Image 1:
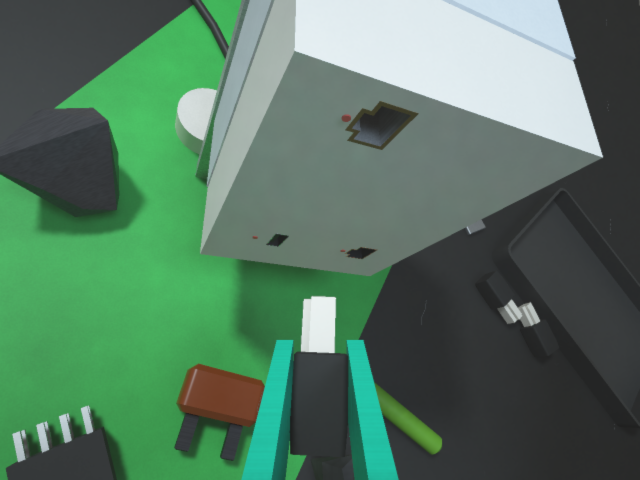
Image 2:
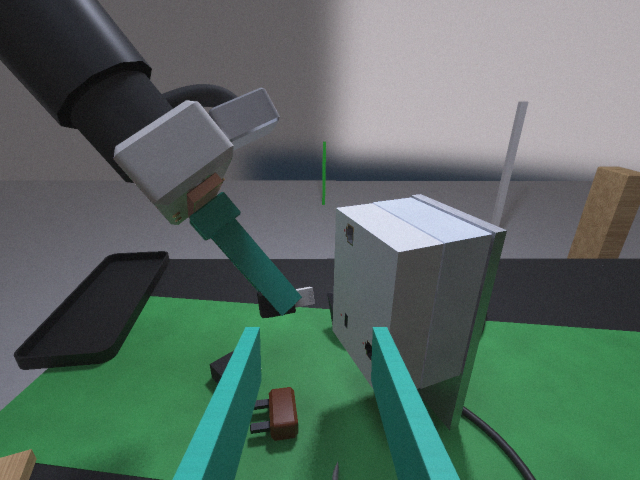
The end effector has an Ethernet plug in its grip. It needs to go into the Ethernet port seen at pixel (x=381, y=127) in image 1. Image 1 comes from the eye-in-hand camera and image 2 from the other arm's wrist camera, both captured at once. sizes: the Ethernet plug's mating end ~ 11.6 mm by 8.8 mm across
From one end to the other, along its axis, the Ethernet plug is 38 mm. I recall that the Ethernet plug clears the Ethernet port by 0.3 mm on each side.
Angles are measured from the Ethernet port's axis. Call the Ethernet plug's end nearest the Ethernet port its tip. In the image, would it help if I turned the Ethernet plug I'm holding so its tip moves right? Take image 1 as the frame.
No

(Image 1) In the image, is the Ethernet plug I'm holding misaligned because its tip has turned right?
Yes

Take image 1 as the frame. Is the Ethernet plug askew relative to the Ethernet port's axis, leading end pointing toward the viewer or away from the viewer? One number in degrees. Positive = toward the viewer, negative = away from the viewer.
-1.1

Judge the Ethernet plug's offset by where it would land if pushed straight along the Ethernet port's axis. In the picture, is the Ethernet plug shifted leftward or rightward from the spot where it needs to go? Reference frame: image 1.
It's shifted leftward.

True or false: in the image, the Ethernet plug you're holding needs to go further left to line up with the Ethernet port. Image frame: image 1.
False

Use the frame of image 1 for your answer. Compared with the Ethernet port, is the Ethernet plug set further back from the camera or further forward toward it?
Further back

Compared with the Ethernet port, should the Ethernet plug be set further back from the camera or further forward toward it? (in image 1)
Further forward

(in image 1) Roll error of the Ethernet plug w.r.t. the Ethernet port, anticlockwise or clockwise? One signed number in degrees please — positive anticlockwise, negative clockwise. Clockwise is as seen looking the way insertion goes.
23.6
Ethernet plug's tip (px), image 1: (323, 301)
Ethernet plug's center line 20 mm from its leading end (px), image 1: (320, 375)
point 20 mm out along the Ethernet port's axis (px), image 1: (386, 208)
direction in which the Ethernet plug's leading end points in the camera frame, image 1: [0.04, -0.92, 0.38]
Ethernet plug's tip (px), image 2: (312, 295)
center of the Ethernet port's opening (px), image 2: (350, 234)
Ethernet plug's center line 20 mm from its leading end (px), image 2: (285, 300)
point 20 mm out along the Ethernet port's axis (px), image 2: (324, 238)
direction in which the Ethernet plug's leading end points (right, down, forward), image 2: [0.94, -0.13, 0.30]
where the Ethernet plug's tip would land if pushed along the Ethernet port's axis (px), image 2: (350, 286)
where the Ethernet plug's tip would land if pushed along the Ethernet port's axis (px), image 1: (323, 205)
